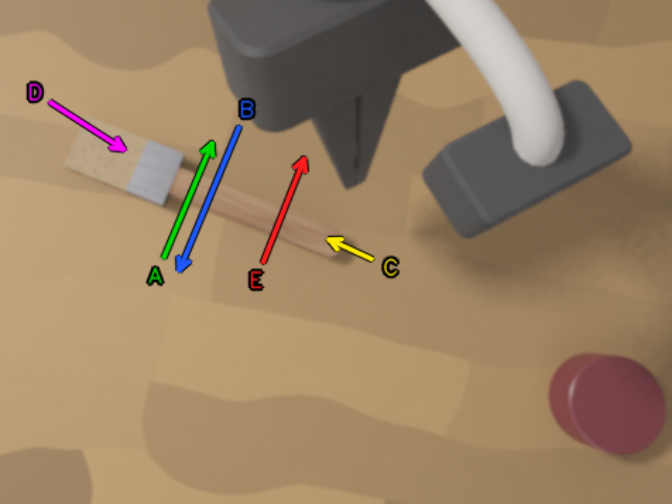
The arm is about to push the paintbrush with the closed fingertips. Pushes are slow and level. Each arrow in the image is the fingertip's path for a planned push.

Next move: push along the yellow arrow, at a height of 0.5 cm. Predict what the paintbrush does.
It slides along with almost no turn.
